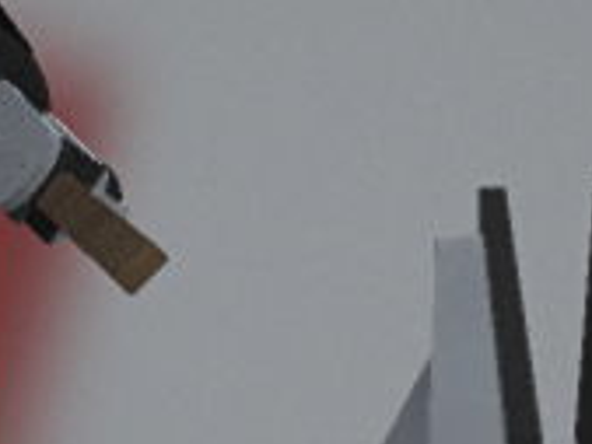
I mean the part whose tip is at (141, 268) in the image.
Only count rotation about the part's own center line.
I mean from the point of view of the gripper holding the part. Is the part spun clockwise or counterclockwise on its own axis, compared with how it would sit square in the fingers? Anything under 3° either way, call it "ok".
counterclockwise
